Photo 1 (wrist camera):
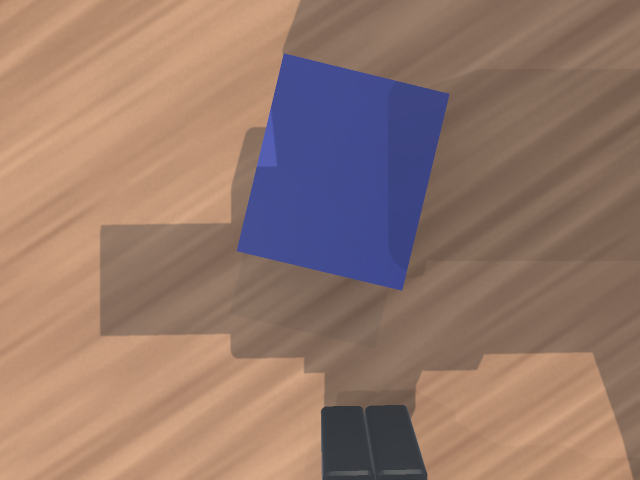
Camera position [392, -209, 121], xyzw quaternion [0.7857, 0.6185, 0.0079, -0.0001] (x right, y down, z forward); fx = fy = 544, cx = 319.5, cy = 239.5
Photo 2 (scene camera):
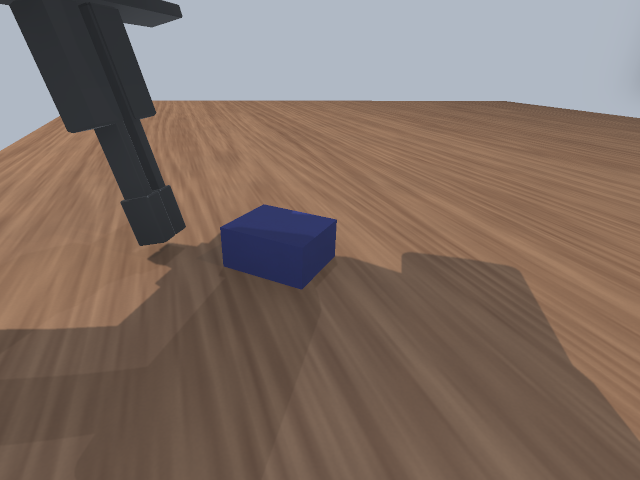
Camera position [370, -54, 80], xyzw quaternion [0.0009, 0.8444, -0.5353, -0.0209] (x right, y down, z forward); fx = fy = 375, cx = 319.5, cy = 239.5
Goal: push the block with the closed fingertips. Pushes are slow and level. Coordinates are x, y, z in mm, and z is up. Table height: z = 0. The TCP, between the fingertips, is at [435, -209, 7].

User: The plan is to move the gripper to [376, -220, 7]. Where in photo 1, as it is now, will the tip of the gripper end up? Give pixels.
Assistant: [246, 171]

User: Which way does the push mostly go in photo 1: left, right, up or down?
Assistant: up

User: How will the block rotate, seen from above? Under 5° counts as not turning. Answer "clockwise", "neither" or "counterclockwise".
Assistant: clockwise

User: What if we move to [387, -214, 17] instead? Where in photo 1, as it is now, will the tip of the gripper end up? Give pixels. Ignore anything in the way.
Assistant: [284, 216]
